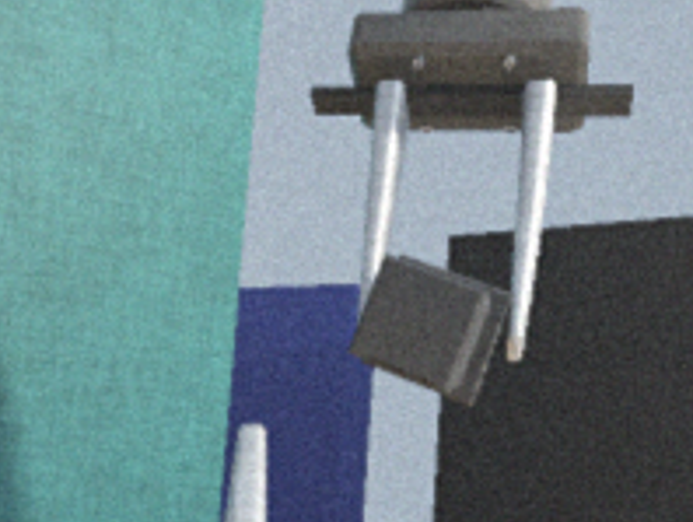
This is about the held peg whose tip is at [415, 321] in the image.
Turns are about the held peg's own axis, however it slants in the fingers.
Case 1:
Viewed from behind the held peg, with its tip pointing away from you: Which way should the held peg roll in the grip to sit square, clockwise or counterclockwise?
Clockwise
